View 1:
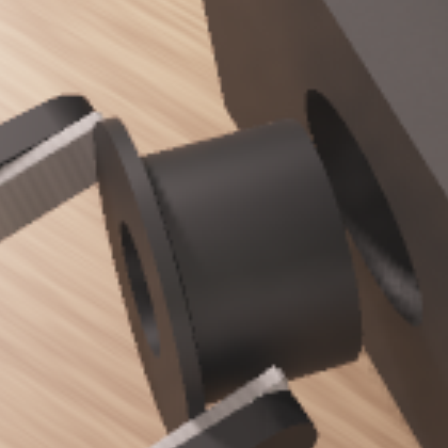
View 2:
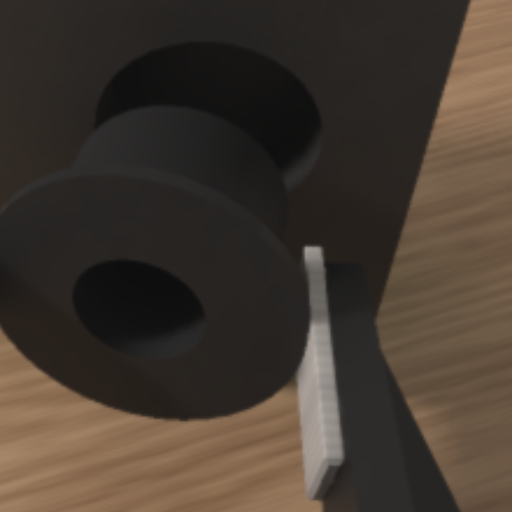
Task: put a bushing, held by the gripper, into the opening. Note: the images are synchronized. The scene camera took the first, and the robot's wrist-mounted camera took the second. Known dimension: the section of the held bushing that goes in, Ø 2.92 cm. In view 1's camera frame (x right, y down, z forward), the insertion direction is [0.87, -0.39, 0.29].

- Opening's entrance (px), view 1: [362, 207]
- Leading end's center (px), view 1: [320, 239]
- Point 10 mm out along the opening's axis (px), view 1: [282, 245]
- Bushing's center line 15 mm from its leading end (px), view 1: [195, 274]
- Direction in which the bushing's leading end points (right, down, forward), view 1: [0.92, -0.23, 0.31]
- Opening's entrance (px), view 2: [206, 136]
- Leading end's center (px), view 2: [178, 199]
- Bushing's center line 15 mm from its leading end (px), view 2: [151, 274]
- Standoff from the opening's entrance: 4.6 mm
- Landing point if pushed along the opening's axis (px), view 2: [182, 175]
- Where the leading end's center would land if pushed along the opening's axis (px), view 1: [355, 223]
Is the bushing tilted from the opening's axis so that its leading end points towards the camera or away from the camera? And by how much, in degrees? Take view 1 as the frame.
2.0° away
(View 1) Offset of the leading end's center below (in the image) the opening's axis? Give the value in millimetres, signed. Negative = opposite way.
+1.2
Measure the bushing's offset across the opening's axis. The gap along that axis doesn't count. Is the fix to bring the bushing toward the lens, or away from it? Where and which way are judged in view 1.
Toward the lens, 7.9 mm.
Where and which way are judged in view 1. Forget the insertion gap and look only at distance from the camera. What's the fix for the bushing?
Move it toward the camera.
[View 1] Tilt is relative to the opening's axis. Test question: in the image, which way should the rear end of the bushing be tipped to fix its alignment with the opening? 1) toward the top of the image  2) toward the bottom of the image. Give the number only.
2
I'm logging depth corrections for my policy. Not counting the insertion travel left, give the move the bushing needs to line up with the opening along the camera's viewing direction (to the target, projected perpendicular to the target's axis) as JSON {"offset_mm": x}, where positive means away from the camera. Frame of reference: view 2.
{"offset_mm": -7.7}
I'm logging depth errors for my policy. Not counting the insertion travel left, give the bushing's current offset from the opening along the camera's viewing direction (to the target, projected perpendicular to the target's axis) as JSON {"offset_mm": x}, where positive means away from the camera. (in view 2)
{"offset_mm": 7.7}
